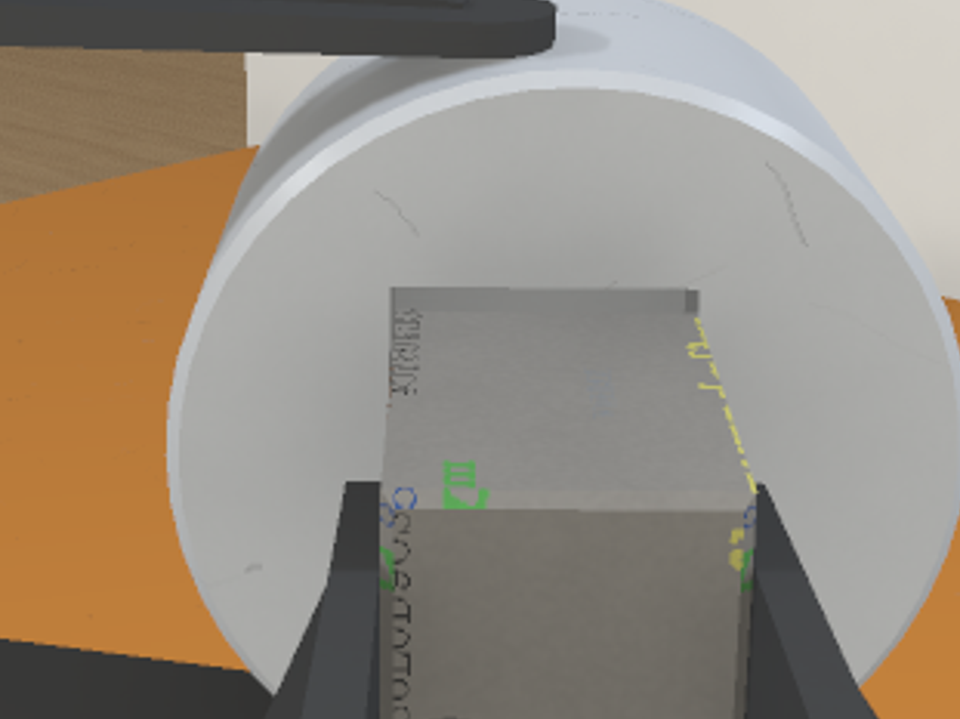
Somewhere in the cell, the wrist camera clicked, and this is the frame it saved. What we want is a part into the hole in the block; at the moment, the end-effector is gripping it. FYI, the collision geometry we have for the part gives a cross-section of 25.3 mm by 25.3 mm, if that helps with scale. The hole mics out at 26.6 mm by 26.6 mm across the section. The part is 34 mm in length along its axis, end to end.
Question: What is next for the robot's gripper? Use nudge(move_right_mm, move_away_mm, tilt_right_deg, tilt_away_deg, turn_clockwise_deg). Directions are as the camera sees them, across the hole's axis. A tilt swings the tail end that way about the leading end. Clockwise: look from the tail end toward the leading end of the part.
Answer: nudge(0.0, 0.0, 0, 0, 0)
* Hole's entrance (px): [541, 430]
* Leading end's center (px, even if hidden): [543, 445]
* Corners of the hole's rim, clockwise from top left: [389, 286], [699, 289], [686, 568], [388, 567]
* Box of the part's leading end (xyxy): [406, 317, 684, 568]
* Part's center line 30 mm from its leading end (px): [562, 635]
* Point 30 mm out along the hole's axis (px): [559, 613]
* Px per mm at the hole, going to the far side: 10.5
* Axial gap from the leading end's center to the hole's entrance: 3 mm
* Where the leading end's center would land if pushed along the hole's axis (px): [541, 430]
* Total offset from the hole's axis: 0 mm
